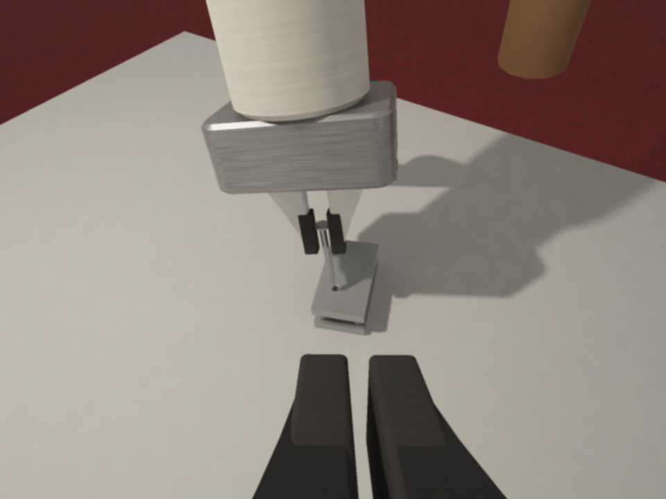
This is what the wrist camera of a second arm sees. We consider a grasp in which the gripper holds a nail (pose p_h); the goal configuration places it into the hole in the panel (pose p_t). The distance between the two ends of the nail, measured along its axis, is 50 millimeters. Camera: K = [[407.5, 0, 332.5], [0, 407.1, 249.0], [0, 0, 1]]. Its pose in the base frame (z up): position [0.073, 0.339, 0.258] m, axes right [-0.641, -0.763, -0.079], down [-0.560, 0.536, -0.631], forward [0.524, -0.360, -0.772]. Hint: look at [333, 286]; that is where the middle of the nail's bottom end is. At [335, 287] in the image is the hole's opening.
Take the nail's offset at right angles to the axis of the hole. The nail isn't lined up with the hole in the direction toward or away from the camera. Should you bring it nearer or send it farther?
Farther
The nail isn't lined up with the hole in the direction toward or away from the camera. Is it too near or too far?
Too near
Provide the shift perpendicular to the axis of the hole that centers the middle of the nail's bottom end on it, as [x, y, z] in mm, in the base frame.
[1.8, -2.6, 0.0]
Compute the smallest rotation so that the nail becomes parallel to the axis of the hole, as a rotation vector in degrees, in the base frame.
[-4, -10, 0]
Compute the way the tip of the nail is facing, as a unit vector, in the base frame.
[-0.18, 0.08, -0.98]
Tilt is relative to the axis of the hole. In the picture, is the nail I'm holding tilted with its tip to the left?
No
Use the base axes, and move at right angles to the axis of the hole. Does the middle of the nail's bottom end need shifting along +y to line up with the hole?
No
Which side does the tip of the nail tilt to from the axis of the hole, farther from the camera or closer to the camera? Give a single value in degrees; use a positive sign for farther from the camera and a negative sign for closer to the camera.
-11
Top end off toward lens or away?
away
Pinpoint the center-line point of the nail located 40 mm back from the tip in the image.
[324, 238]
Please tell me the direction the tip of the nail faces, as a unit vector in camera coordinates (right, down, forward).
[0.13, 0.76, 0.64]
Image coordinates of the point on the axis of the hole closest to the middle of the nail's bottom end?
[334, 282]
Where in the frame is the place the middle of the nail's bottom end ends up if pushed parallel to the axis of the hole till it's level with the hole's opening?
[334, 291]
